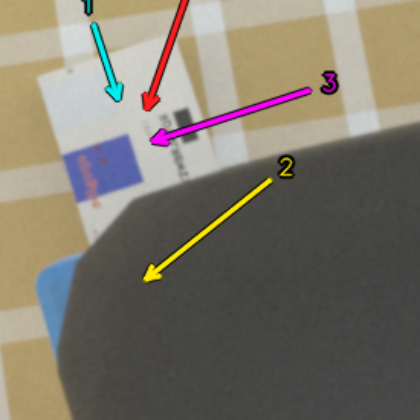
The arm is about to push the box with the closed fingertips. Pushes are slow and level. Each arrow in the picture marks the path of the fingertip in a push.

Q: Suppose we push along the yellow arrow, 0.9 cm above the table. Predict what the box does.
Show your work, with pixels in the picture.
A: The push goes from [269, 180] to [146, 279].
In the picture, it goes mostly left.
The center of mass is at [134, 148].
The push's line passes below the center of mass.
Pushing left, below the center of mass, turns it clockwise.
Answer: It slides, and turns clockwise by about 45° (seen from above).
